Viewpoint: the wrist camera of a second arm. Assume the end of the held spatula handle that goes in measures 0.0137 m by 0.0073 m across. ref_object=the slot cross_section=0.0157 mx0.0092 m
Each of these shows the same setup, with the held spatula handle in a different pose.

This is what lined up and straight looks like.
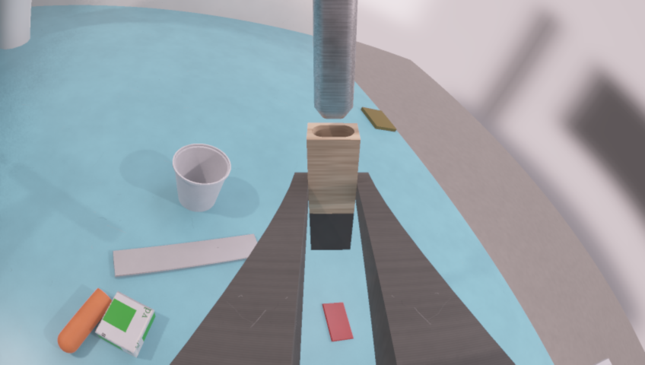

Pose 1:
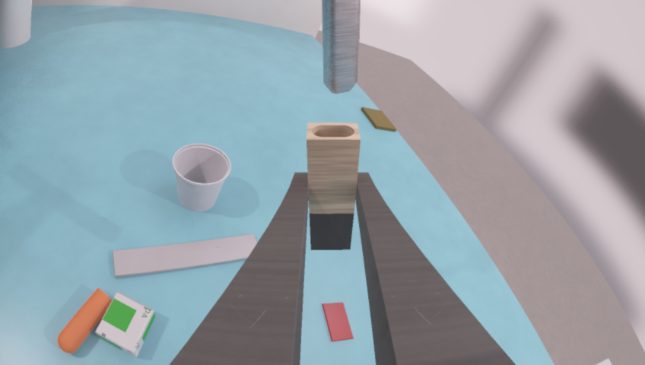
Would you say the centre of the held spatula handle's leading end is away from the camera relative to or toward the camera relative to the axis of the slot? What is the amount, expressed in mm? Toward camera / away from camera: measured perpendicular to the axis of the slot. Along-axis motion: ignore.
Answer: Away, 13.3 mm

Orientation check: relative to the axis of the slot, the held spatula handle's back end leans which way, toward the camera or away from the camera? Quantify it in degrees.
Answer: Toward, 5°
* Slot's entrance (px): (333, 130)

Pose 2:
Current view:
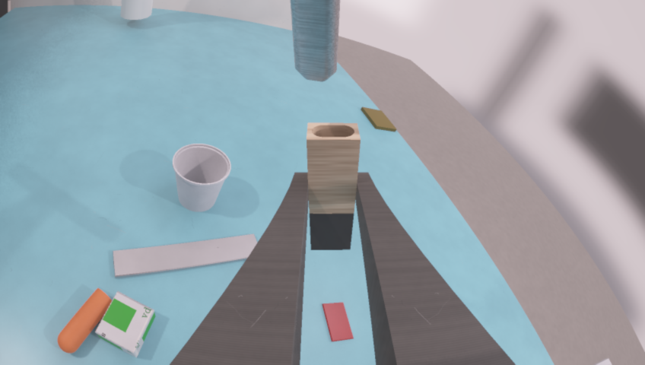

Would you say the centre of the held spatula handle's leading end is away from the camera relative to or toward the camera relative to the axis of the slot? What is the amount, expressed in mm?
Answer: Toward, 0.3 mm

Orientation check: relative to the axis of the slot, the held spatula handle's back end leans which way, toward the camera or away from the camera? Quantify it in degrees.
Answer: Toward, 22°
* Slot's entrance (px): (333, 130)

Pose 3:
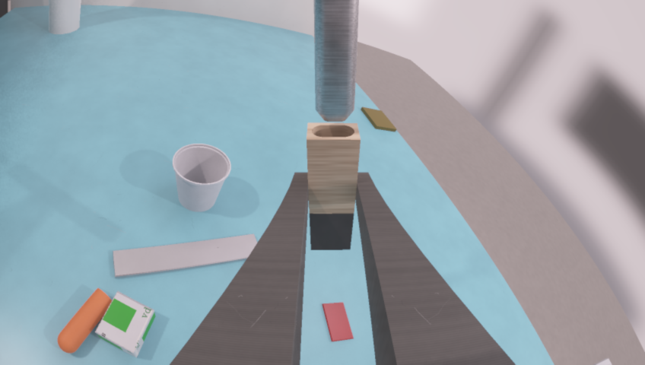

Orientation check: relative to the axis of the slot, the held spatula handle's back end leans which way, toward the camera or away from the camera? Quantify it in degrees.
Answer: 0°
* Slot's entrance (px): (333, 130)

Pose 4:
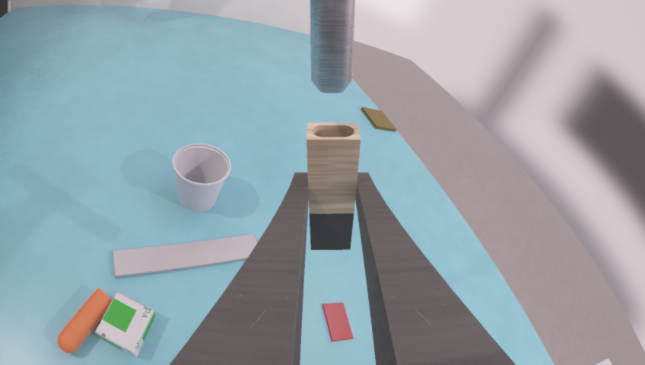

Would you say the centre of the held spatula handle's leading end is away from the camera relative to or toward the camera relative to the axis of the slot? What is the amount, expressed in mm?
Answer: Toward, 0.1 mm

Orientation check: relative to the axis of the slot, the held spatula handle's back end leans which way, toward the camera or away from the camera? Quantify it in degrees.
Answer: 0°
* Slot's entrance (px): (333, 130)

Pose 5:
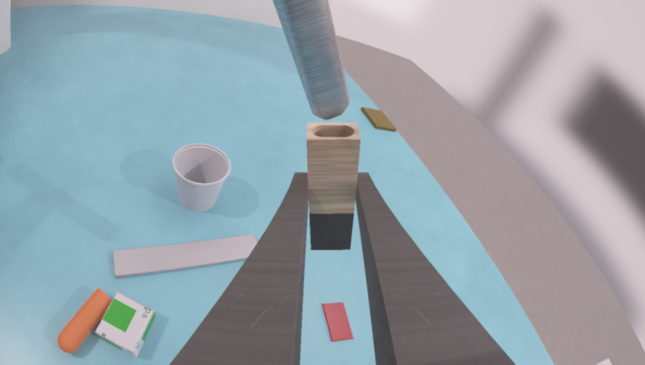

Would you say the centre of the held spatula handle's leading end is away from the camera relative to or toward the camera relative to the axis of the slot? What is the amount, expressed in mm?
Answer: Toward, 0.5 mm

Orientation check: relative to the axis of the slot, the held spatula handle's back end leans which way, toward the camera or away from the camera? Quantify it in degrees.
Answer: Toward, 21°
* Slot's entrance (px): (333, 130)

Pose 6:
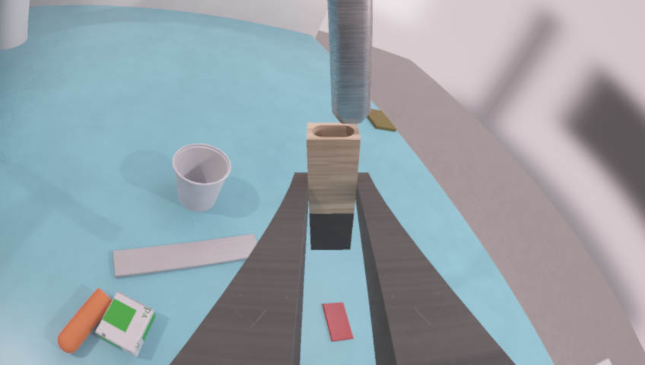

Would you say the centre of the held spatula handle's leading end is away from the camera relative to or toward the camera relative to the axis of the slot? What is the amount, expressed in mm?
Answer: Toward, 0.5 mm

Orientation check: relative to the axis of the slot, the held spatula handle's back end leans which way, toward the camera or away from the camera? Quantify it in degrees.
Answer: Toward, 1°
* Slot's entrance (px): (333, 130)

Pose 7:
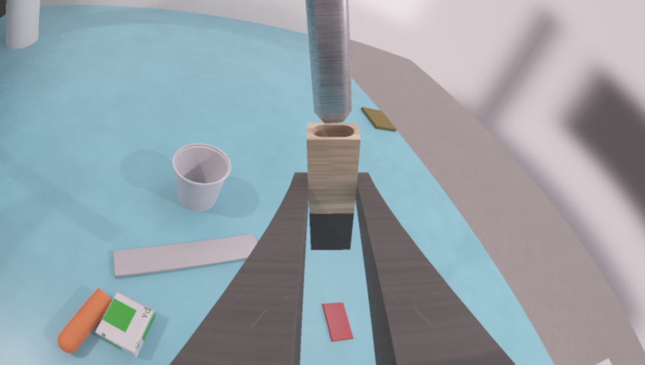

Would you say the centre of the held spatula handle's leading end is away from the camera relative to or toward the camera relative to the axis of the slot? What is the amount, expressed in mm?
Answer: Away, 2.1 mm

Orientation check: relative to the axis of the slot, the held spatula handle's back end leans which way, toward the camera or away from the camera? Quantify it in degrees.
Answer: Away, 4°
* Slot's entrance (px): (333, 130)
